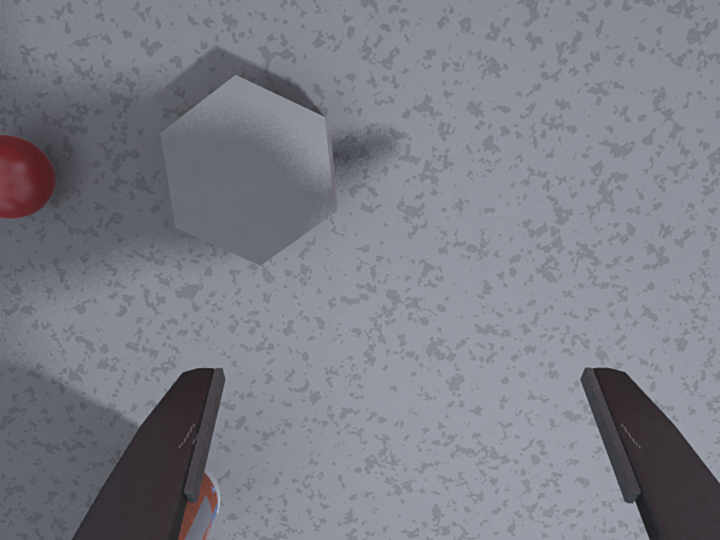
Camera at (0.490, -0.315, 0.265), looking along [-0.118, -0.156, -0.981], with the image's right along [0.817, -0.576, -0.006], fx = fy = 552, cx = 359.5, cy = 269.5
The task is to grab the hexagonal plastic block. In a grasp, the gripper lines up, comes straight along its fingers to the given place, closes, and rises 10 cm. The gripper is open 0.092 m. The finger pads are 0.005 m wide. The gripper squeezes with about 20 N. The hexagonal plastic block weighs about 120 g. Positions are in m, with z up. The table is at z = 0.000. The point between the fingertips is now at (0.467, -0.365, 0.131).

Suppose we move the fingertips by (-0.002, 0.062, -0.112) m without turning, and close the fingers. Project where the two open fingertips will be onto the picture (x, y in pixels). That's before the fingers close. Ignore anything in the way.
(198, 170) and (407, 169)

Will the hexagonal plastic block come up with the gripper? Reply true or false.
false
